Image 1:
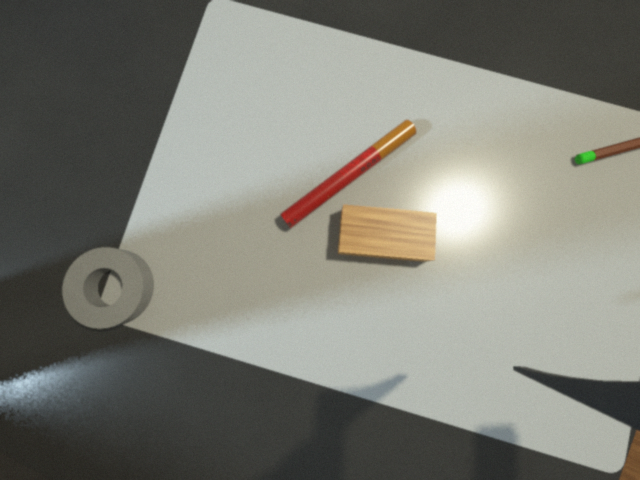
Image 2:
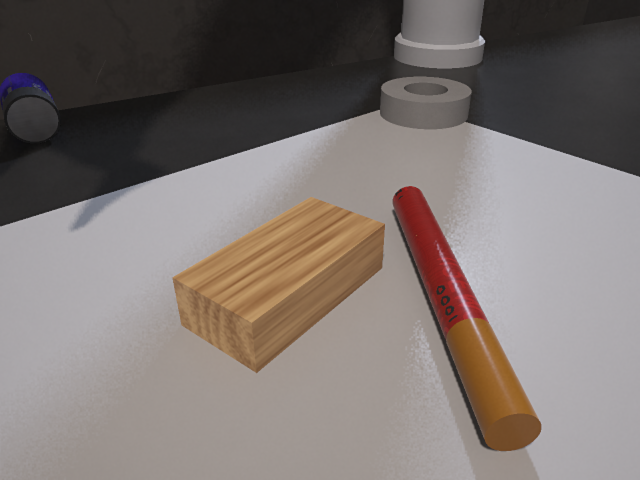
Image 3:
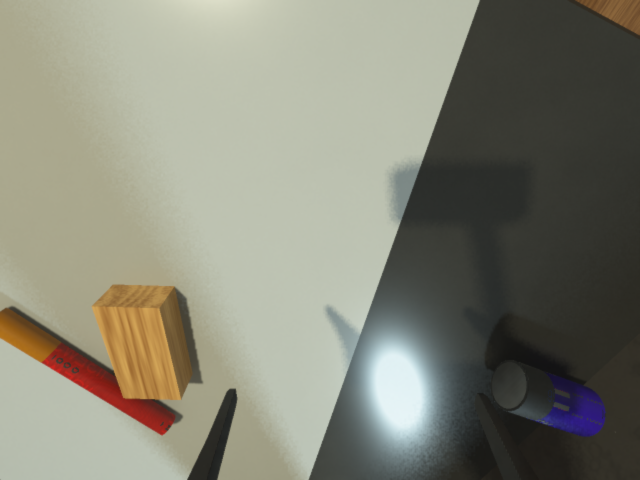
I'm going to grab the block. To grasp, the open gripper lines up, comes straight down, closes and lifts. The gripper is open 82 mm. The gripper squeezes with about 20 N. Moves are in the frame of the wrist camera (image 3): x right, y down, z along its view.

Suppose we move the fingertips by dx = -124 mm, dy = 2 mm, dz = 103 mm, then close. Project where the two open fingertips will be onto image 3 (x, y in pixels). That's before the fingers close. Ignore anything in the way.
[82, 325] and [208, 327]

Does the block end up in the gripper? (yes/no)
yes

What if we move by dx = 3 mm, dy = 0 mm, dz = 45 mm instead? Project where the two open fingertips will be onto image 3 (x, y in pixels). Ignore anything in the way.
[265, 351] and [437, 354]

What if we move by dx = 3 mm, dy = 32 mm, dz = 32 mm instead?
[261, 433] and [449, 437]

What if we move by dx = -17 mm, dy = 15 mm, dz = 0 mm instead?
[186, 438] and [424, 443]

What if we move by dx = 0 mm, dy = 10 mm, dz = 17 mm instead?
[247, 400] and [455, 404]

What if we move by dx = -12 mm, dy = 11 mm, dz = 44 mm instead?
[232, 376] and [406, 379]

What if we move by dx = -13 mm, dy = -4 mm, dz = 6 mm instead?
[205, 374] and [432, 378]

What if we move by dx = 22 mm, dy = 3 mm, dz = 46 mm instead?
[305, 357] and [476, 360]
